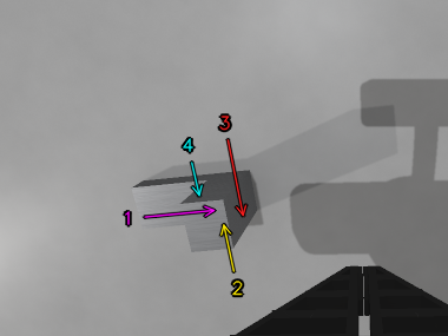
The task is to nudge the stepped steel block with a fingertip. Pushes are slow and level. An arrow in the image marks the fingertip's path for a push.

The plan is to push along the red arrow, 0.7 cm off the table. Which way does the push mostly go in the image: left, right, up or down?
down

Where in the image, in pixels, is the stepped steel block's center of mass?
(206, 205)

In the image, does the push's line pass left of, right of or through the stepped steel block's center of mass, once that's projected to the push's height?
Right of it

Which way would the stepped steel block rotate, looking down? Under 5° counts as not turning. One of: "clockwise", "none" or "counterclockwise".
clockwise
